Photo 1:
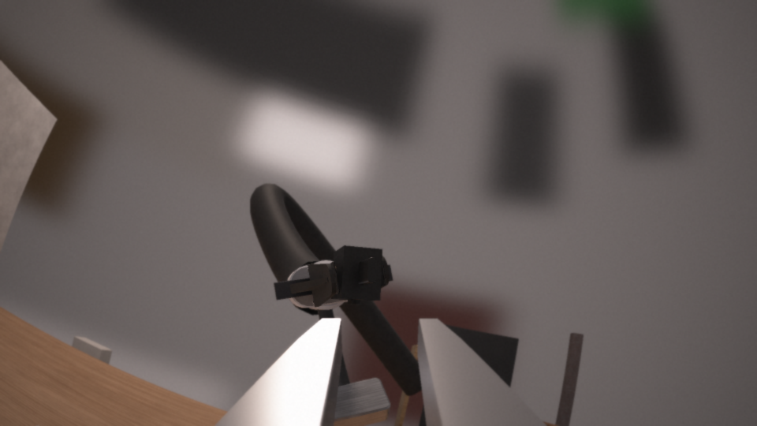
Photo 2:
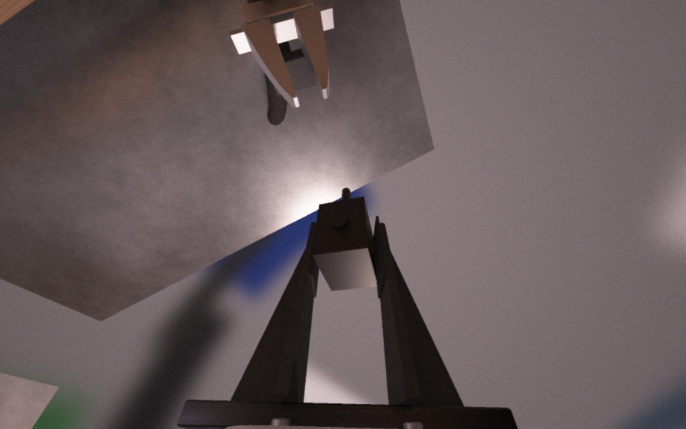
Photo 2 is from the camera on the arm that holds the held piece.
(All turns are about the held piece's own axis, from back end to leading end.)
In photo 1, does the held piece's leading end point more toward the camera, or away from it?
toward
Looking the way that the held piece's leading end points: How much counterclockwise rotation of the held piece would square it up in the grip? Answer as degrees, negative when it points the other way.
-13
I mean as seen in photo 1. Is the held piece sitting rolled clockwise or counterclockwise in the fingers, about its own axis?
clockwise
